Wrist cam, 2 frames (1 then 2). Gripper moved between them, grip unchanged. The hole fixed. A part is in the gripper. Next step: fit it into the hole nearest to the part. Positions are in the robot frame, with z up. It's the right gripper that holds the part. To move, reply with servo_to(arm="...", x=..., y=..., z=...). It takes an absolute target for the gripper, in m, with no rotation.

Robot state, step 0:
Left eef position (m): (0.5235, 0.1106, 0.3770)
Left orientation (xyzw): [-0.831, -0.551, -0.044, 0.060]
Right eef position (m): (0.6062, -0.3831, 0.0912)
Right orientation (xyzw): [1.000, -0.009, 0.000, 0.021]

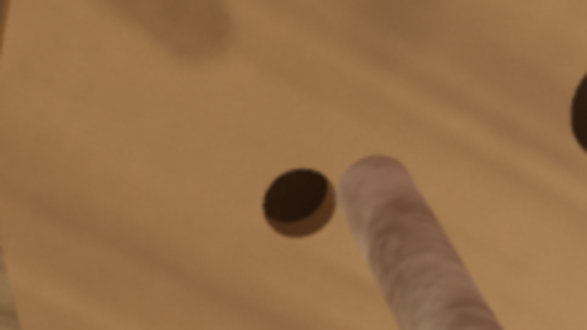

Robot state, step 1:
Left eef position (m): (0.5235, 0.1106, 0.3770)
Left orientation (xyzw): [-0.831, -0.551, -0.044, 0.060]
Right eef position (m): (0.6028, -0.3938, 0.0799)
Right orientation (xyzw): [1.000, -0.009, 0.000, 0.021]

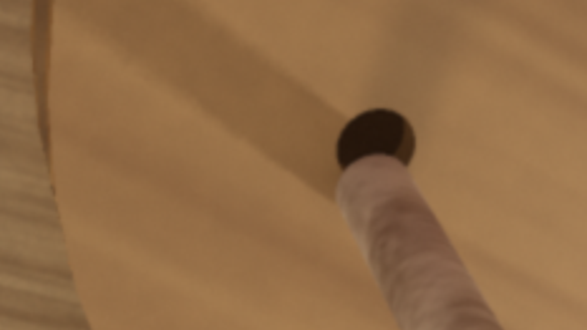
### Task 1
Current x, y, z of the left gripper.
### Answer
(0.5235, 0.1106, 0.3770)
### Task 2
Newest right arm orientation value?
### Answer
[1.000, -0.009, 0.000, 0.021]
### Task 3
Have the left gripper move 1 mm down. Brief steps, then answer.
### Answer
Now at (0.5235, 0.1106, 0.3770)
Move by (0.0000, 0.0000, -0.0010)
x: 0.5235 + 0.0000 = 0.5235
y: 0.1106 + 0.0000 = 0.1106
z: 0.3770 - 0.0010 = 0.3760
Answer: servo_to(arm="left", x=0.5235, y=0.1106, z=0.3760)
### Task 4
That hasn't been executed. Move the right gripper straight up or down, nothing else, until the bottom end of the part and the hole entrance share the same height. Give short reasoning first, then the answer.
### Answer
Now at (0.6028, -0.3938, 0.0799)
Move by (0.0000, 0.0000, -0.0013)
x: 0.6028 + 0.0000 = 0.6028
y: -0.3938 + 0.0000 = -0.3938
z: 0.0799 - 0.0013 = 0.0786
Answer: servo_to(arm="right", x=0.6028, y=-0.3938, z=0.0786)
